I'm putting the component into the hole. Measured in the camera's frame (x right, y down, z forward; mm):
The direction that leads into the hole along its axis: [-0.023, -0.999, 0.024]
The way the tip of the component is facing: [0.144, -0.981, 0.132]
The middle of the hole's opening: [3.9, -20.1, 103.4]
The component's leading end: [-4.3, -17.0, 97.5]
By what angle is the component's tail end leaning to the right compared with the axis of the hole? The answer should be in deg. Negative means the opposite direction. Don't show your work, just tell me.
-10
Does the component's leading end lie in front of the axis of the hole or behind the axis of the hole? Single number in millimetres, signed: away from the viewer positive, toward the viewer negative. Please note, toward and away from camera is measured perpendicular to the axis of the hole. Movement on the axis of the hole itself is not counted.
-5.8
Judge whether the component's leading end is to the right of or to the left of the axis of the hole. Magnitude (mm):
Left, 8.3 mm
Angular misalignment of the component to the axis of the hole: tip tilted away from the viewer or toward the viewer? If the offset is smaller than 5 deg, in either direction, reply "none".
Away
